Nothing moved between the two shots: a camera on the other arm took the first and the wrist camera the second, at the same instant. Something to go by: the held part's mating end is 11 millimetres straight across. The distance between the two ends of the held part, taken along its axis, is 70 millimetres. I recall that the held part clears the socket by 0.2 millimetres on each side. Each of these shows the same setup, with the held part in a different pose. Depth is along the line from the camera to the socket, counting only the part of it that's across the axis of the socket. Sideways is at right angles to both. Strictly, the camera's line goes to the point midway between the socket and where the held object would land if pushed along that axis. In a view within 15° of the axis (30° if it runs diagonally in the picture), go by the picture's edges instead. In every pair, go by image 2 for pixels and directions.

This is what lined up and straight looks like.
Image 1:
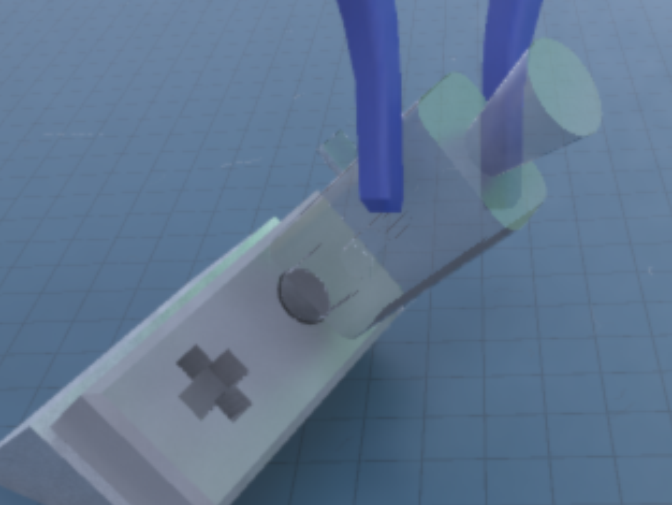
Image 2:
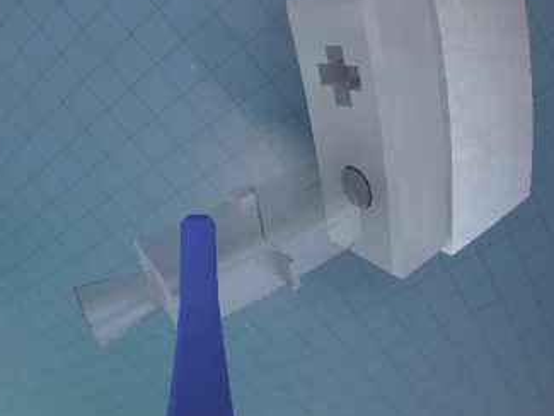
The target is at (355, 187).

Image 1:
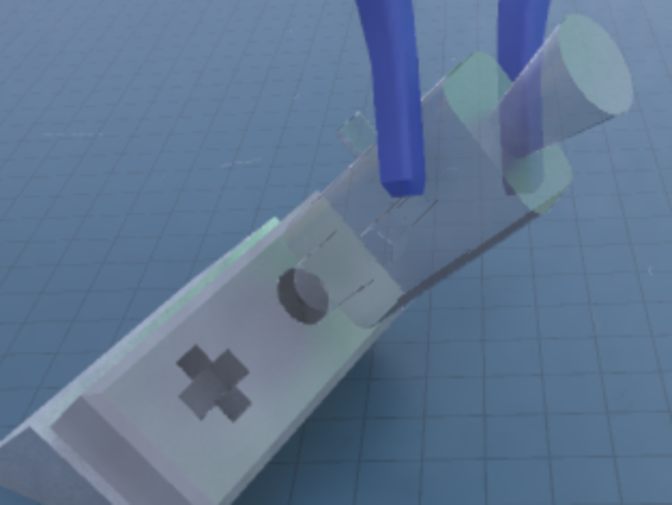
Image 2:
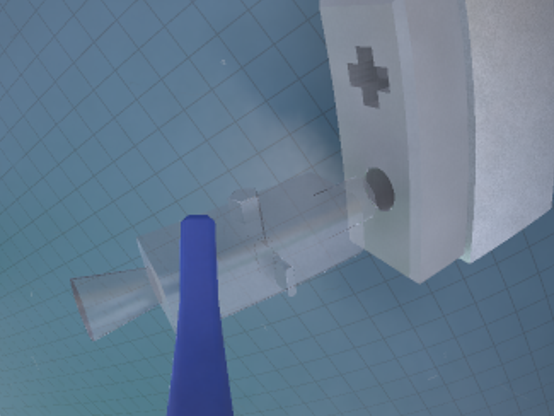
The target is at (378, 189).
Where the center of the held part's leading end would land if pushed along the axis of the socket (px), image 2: (378, 189)

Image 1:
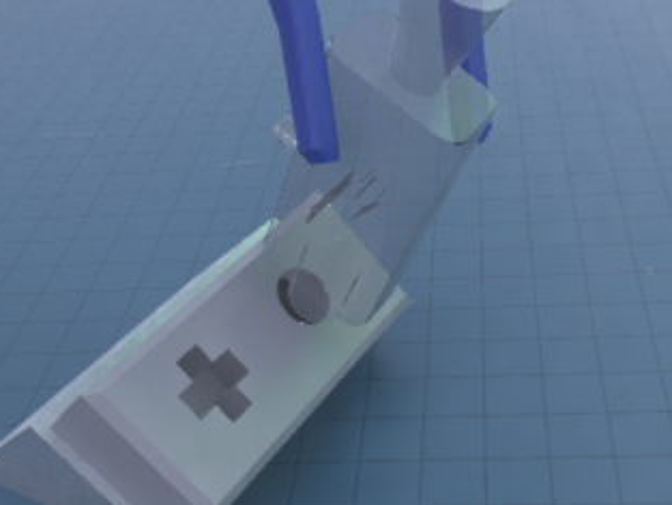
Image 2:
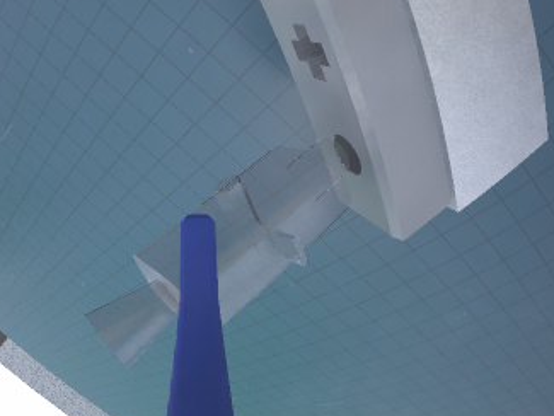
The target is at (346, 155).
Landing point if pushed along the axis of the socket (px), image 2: (341, 149)

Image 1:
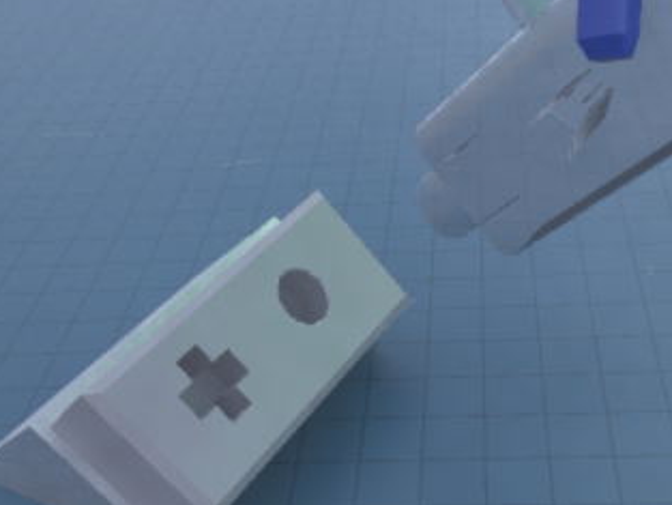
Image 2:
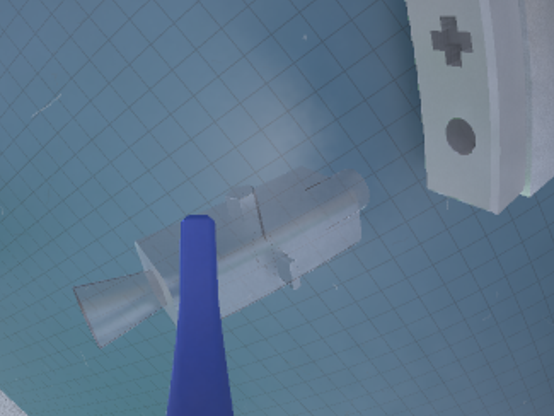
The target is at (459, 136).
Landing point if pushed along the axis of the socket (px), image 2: (452, 129)

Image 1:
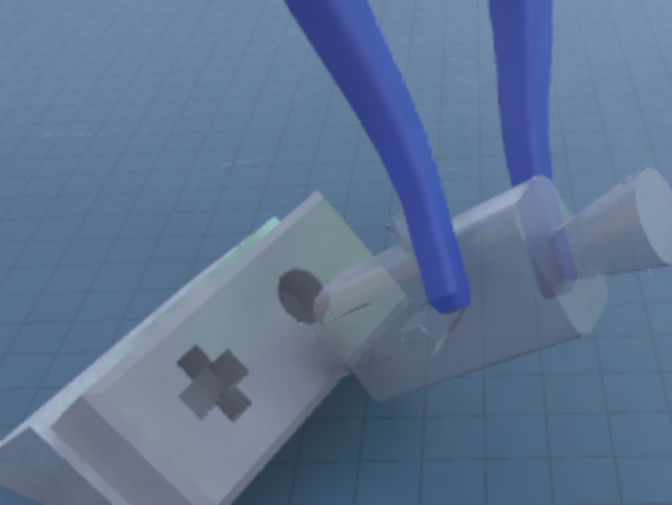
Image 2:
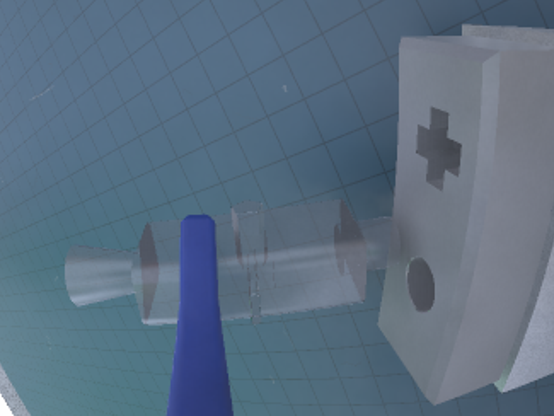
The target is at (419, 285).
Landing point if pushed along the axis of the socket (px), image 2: (398, 239)

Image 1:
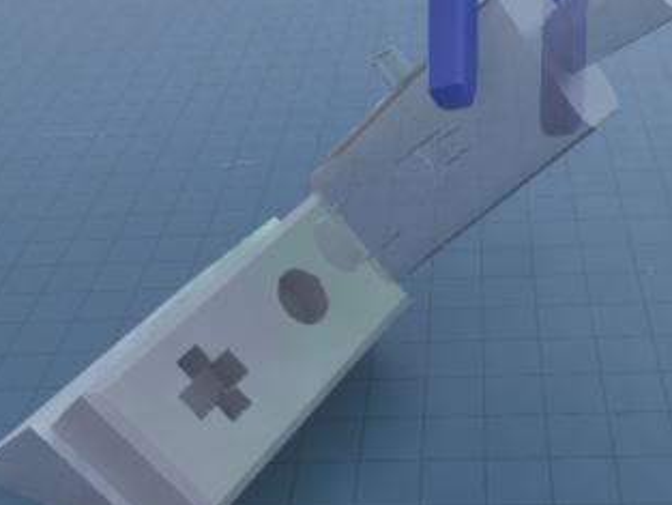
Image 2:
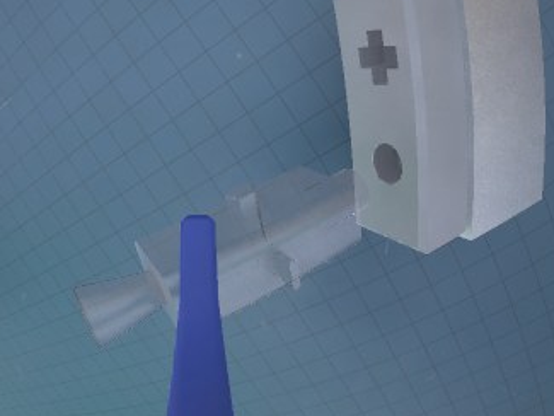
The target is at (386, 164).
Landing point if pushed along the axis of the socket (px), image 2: (395, 172)
